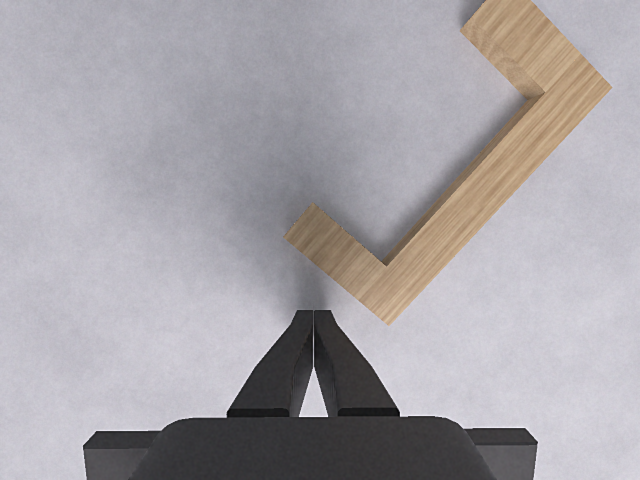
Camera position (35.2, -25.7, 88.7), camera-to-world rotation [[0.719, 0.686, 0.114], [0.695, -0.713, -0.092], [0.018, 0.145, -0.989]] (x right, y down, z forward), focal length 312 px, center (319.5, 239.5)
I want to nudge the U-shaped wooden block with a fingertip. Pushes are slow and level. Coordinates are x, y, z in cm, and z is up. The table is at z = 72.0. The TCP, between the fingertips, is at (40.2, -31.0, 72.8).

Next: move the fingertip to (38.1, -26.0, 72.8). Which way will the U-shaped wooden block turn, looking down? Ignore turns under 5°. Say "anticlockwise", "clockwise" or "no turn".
clockwise

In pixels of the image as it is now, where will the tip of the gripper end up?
(351, 236)

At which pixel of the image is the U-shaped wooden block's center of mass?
(453, 179)
